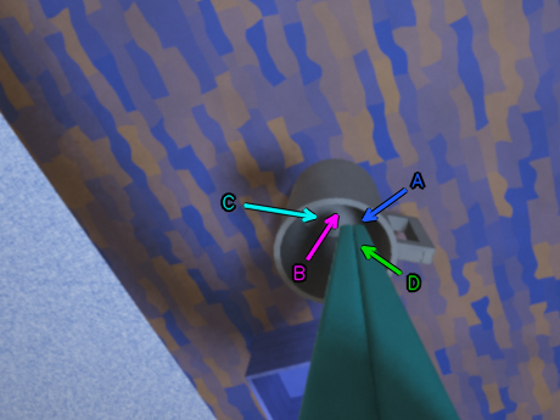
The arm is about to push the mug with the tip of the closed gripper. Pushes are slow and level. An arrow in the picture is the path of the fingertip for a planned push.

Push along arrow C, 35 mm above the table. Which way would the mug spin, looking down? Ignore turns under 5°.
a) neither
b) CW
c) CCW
a
